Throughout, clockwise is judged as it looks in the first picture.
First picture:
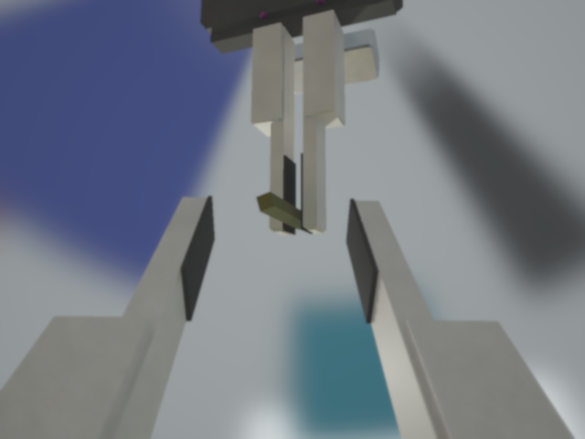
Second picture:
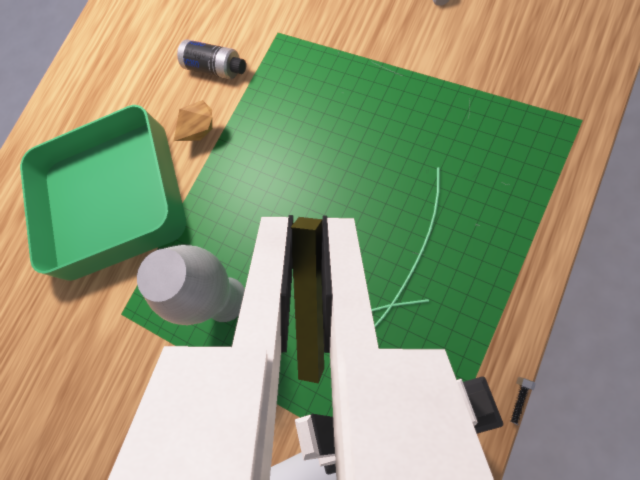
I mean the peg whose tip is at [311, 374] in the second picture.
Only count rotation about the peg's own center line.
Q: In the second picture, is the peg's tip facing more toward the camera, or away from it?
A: away
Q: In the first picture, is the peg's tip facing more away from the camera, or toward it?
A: toward
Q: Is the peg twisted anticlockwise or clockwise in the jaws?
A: anticlockwise
